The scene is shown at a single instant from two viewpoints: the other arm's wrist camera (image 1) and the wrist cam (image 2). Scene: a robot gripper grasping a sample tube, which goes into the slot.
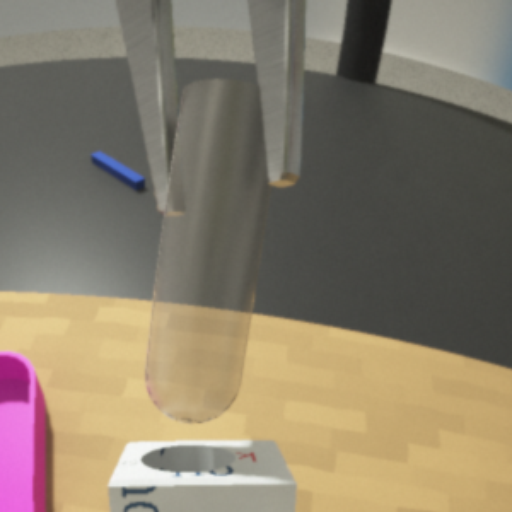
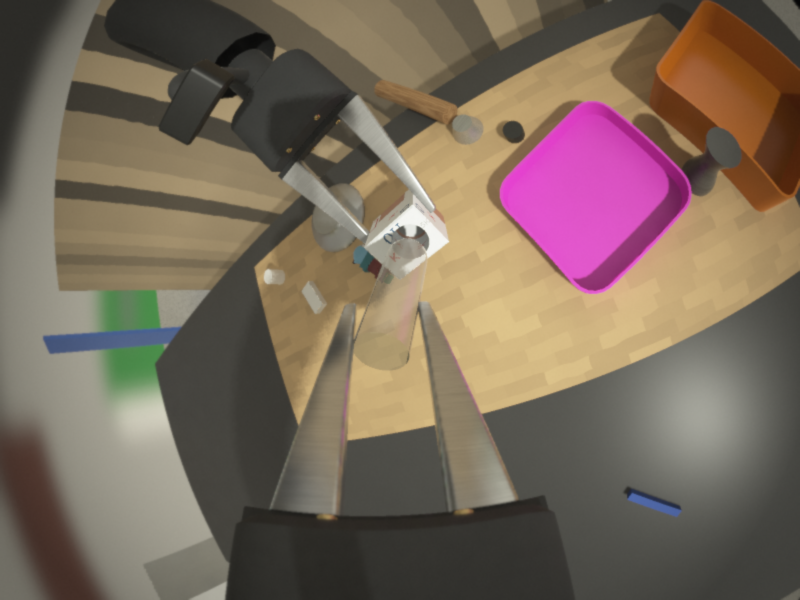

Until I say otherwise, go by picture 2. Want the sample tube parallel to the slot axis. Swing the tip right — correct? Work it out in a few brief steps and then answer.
Tip at (409, 248)
50 mm back along its center line: (397, 293)
If it were straight, that would be at (407, 287)
The difference has a component of 10.1 px left
At about 1.78 px/mm, that's 10.1 / 1.78 = 5.7 mm
Its back end leans asin(5.7 / 50) = 7° that way, so its tip points right
=> no
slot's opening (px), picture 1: (188, 457)
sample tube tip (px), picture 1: (187, 421)
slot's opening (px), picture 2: (410, 242)
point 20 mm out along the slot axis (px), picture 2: (409, 254)
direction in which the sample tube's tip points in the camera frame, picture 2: [0.18, -0.64, 0.74]
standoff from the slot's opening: 11.0 mm
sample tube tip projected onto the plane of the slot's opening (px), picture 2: (410, 242)
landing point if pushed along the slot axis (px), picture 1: (188, 457)
